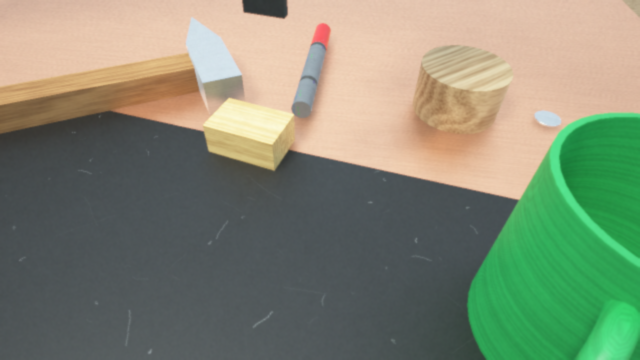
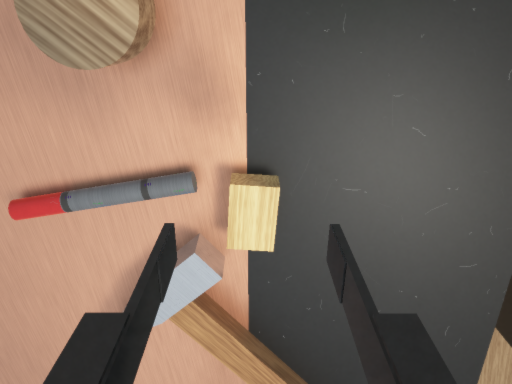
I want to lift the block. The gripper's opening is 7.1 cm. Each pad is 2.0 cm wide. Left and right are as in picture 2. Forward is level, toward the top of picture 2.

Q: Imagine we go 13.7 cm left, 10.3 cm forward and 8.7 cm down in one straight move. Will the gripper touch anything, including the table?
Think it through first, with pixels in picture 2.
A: Path of the gripper's tip: (252, 241) to (11, 6)
Height above the table: 11.8 cm to 3.1 cm
After 17.5 cm, a finger hits the wooden cylinder at (91, 6).
Answer: Yes.
